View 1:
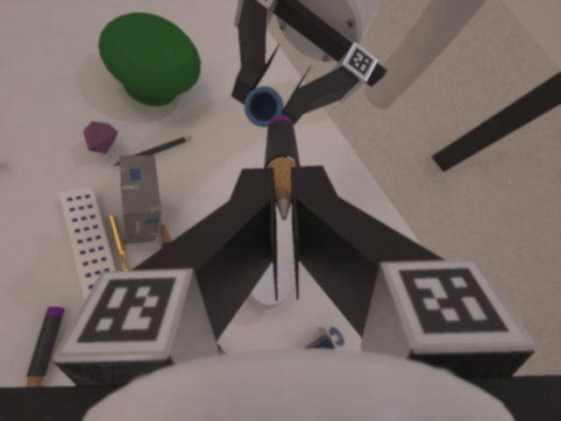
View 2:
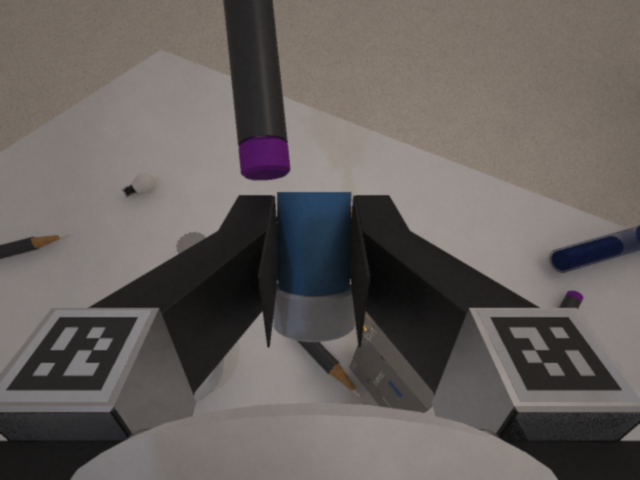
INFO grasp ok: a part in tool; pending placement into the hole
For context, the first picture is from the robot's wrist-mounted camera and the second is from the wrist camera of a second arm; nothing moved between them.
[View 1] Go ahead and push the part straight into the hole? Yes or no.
No. Swing the part's tail end 12 deg up in the image, pivoting on its leading end. Shift the part 9 mm left and 10 mm up in the image. Then guide it straight in.
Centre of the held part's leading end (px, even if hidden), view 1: (280, 128)
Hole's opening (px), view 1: (263, 107)
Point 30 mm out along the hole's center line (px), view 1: (260, 108)
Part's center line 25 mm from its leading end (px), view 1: (281, 143)
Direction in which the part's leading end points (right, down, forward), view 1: [0.00, -0.53, 0.85]
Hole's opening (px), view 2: (314, 191)
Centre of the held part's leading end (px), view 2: (266, 175)
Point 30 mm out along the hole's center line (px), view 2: (314, 74)
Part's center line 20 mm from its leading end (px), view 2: (259, 105)
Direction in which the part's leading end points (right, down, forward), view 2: [0.11, 0.99, -0.03]
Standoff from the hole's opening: 5 mm
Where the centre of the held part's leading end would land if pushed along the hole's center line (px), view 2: (266, 192)
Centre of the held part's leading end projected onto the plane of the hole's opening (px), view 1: (280, 127)
